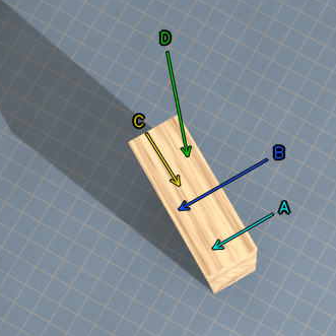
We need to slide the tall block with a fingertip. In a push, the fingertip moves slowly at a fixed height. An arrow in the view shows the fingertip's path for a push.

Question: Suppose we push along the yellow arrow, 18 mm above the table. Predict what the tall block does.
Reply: It slides along with almost no turn.
